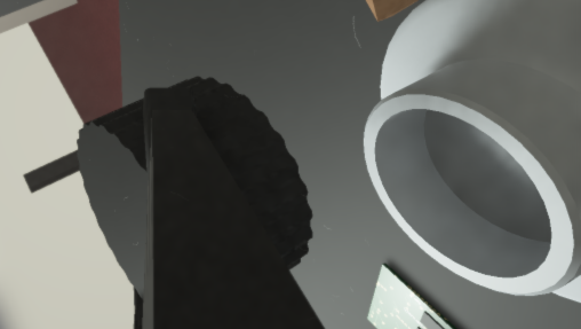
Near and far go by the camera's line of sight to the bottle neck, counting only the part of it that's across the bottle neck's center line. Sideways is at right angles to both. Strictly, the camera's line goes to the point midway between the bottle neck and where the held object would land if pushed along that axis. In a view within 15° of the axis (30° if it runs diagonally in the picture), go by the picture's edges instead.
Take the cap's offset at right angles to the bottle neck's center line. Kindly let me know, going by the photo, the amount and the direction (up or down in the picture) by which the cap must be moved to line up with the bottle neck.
Down, 23.2 mm
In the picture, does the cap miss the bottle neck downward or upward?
It misses upward in the picture.
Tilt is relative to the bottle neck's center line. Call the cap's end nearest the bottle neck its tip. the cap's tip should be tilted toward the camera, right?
yes
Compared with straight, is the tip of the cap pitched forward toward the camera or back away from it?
The tip is pitched back away from the camera.
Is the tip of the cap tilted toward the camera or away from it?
away
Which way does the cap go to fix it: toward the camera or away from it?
Toward the camera, 23.5 mm.
